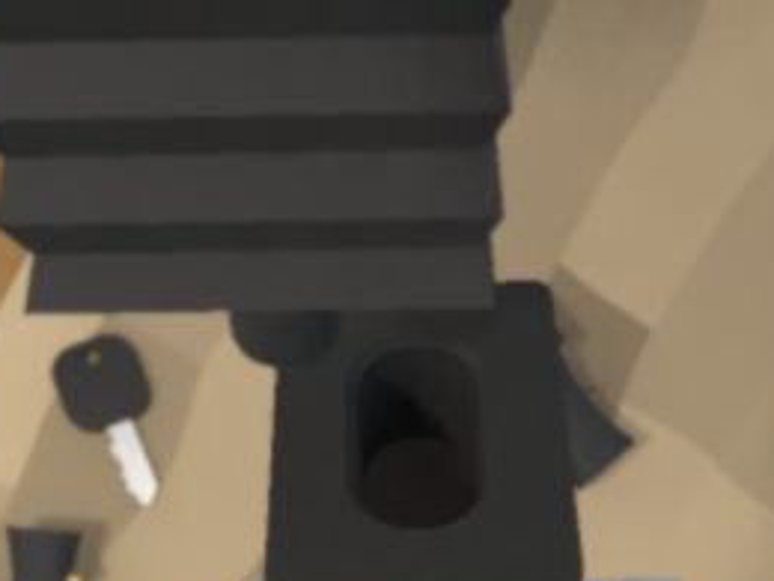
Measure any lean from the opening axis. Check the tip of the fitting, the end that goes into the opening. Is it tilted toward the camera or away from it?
Toward the camera
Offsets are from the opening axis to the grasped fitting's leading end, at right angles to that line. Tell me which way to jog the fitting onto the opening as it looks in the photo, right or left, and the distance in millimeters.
Right, 6 millimeters
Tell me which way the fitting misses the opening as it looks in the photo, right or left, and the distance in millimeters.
Left, 6 millimeters
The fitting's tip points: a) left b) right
a
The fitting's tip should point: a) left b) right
b
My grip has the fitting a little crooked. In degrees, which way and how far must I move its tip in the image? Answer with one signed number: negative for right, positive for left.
-2°
